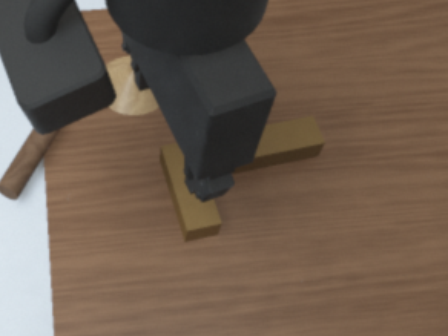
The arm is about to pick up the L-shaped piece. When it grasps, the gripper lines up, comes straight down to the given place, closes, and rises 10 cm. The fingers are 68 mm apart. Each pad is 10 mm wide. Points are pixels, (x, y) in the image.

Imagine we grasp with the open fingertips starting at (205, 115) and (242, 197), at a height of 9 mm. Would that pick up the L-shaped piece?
Yes.
